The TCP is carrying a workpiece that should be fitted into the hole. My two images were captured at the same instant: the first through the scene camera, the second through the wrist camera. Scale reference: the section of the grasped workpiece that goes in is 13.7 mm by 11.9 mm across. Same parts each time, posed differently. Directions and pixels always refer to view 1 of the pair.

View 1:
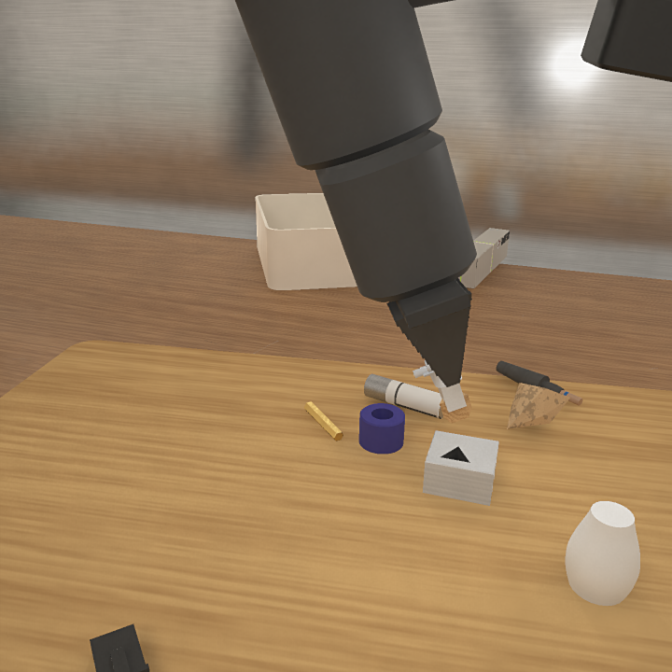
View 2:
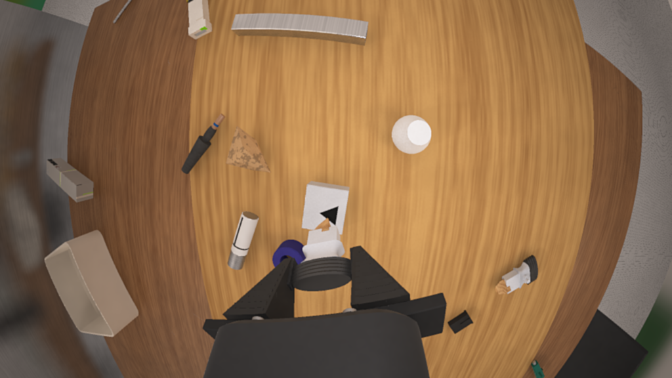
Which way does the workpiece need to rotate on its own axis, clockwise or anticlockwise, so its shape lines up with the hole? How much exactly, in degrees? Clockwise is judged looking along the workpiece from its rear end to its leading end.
Clockwise, 22°
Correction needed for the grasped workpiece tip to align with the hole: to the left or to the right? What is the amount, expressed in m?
0.000 m
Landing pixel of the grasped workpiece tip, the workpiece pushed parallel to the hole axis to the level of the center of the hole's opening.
(455, 453)

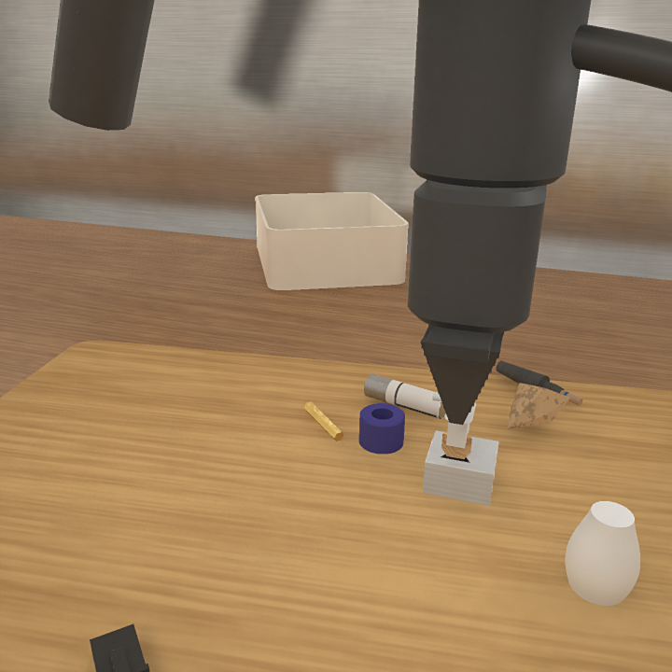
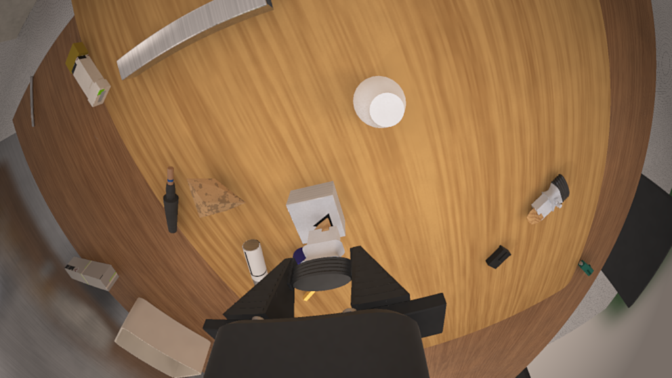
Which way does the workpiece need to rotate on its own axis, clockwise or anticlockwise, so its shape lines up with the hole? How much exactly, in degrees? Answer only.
0°
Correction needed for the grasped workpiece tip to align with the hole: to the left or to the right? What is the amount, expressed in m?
0.000 m
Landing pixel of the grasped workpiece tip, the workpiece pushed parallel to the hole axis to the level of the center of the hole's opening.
(456, 455)

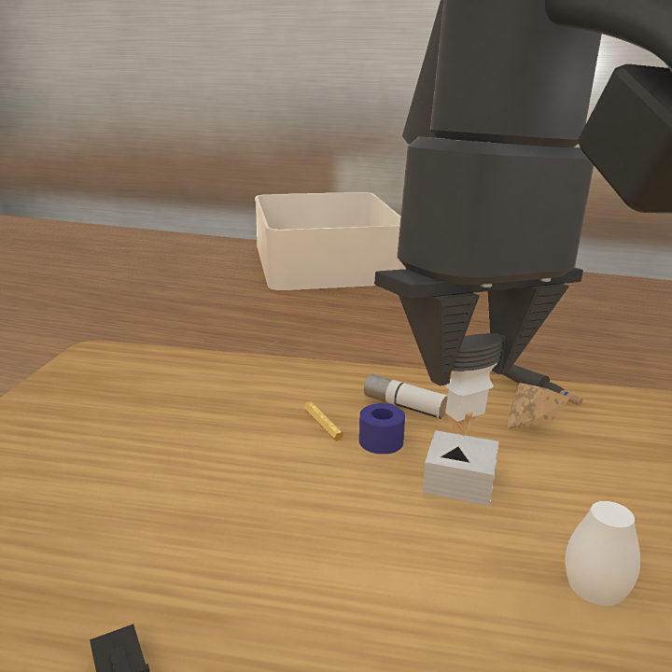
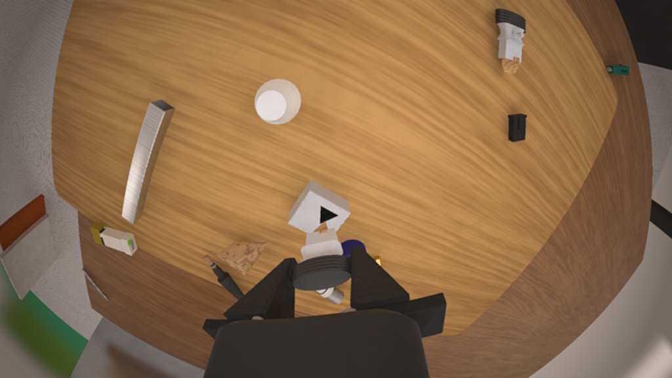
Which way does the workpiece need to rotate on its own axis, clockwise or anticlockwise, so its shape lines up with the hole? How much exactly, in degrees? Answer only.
Anticlockwise, 41°
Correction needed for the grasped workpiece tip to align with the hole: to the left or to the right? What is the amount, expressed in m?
Left, 0.002 m
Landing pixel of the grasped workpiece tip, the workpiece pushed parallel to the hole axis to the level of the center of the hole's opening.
(459, 452)

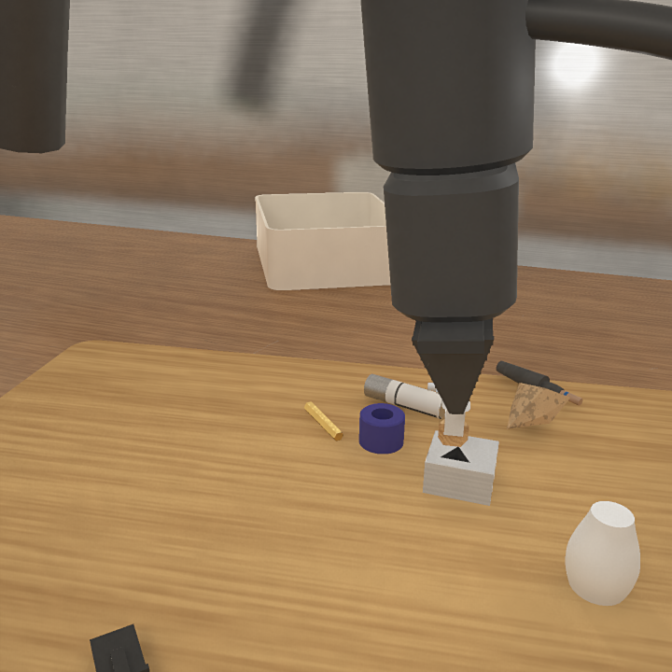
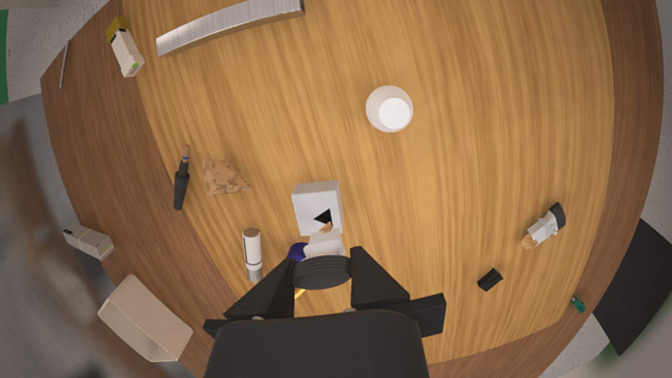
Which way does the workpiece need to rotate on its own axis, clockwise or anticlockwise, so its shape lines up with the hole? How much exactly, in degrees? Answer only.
Clockwise, 7°
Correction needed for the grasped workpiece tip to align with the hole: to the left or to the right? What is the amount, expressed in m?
Right, 0.002 m
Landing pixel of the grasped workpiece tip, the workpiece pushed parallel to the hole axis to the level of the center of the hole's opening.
(450, 457)
